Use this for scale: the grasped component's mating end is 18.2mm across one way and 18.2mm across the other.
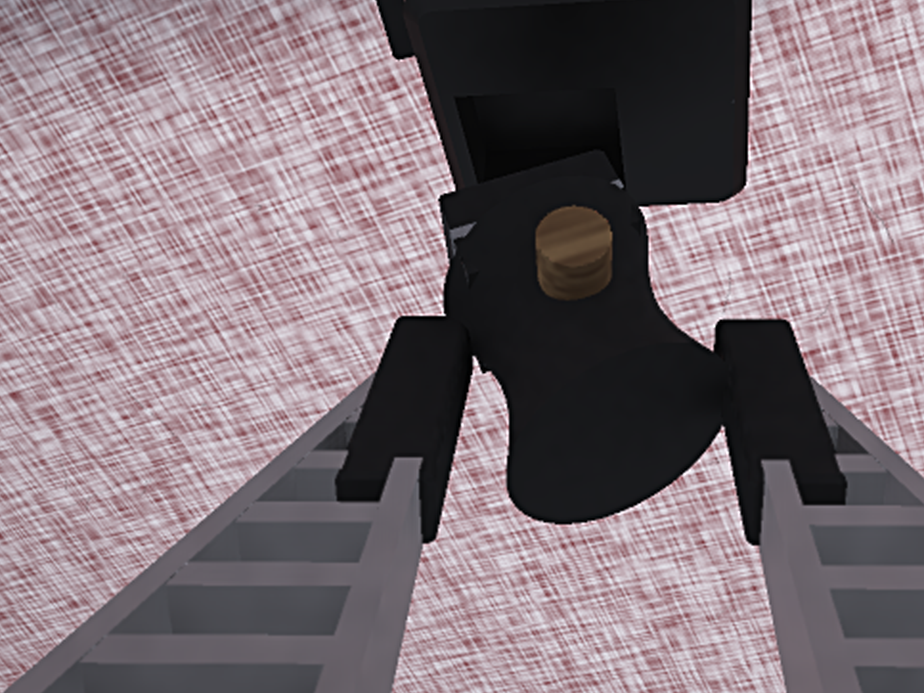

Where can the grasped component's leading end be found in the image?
(524, 223)
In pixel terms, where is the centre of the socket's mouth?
(544, 146)
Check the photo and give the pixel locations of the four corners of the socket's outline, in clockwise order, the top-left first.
(453, 96), (614, 87), (626, 190), (481, 198)
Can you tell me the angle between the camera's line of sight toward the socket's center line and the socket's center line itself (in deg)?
48
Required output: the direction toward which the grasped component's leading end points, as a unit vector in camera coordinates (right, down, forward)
[-0.38, -0.68, 0.62]
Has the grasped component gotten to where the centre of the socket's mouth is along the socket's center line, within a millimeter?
No
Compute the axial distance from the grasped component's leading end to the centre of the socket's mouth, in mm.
12.8
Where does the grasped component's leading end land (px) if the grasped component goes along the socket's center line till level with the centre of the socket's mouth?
(529, 137)
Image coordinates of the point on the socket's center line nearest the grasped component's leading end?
(539, 231)
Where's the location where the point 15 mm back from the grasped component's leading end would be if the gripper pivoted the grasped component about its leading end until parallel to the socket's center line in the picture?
(516, 340)
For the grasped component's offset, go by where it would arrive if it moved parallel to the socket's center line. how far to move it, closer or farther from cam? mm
farther, 1.3 mm
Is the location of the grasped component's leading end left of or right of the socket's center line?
Left
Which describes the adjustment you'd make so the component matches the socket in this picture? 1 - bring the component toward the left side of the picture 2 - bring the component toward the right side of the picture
2
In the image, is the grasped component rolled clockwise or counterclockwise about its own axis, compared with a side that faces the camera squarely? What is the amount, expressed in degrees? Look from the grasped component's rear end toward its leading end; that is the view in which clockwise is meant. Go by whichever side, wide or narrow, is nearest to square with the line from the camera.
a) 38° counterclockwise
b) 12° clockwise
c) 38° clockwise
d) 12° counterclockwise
b
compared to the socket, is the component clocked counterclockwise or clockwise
clockwise
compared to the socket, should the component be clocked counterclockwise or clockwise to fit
counterclockwise
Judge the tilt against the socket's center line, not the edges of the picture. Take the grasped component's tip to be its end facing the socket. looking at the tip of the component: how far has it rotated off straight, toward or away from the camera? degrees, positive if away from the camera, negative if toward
+3°
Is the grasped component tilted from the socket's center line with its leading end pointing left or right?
Left
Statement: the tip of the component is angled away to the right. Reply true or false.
false
